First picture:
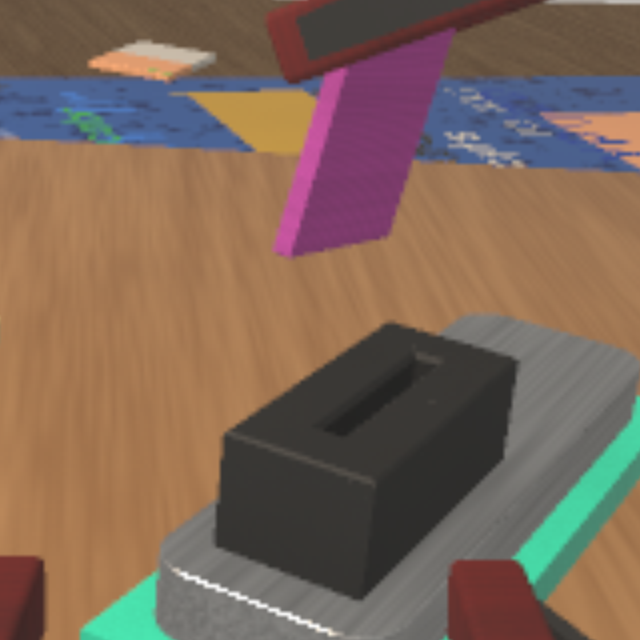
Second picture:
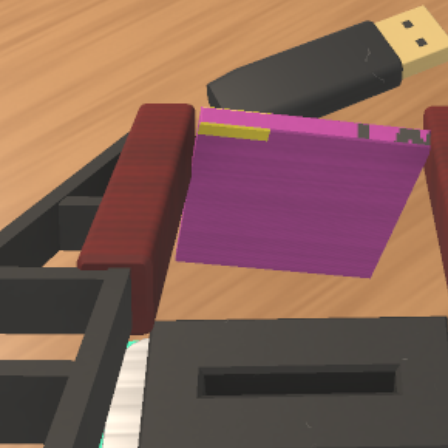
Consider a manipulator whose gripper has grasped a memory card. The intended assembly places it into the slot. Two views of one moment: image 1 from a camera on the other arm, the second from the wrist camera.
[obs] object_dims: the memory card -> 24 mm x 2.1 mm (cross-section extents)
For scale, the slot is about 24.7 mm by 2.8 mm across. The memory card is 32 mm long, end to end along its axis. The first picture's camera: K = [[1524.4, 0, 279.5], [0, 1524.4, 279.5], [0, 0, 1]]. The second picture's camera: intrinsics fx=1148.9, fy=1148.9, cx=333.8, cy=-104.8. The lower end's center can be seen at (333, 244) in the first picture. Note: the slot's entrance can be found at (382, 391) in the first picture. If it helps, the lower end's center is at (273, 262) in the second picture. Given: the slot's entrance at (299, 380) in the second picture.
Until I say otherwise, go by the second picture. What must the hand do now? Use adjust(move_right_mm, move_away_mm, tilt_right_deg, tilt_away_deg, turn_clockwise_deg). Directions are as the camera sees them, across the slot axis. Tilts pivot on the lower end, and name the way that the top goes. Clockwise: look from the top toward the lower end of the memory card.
adjust(3.0, -6.6, -9, 8, -1)
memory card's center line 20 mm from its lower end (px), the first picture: (388, 67)
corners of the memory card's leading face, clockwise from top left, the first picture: (271, 251), (372, 231), (388, 238), (289, 259)
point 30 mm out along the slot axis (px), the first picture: (415, 133)
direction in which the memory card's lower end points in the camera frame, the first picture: [-0.28, 0.92, 0.27]
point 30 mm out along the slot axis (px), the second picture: (299, 247)
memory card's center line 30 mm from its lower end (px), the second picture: (314, 136)
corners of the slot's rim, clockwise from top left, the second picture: (203, 371), (395, 368), (397, 389), (202, 393)
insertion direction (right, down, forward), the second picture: [-0.02, 0.76, 0.64]
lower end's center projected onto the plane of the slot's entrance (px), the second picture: (276, 333)
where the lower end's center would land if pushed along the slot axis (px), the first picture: (318, 384)

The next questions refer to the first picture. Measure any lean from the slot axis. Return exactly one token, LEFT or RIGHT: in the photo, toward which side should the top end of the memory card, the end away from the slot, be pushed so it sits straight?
LEFT
